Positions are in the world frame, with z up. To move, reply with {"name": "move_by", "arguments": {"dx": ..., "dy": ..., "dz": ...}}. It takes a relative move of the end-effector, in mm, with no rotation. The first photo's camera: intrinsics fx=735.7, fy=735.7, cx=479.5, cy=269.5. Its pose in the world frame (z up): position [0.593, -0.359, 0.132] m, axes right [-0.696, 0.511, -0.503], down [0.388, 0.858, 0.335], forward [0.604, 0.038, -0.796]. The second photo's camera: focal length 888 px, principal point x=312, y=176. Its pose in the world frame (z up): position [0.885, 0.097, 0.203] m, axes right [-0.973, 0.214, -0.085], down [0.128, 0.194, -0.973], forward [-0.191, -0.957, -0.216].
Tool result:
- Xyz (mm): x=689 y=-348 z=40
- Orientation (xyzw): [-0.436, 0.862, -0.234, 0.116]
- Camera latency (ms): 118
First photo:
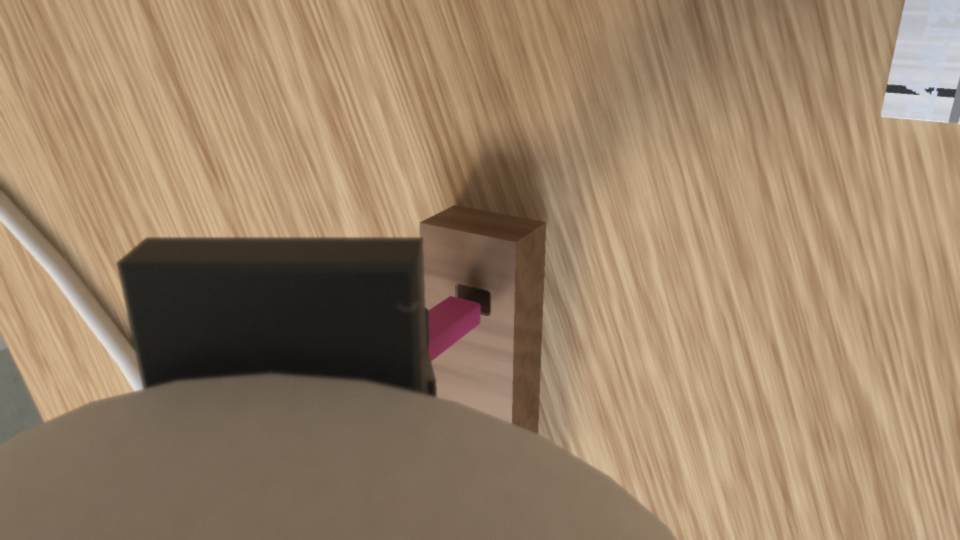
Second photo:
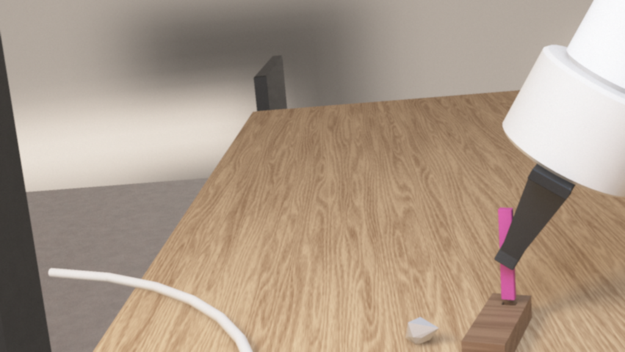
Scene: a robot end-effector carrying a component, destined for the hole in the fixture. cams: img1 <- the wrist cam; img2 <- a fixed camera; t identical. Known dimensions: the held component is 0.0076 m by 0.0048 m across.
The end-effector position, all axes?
x=689 y=-348 z=40
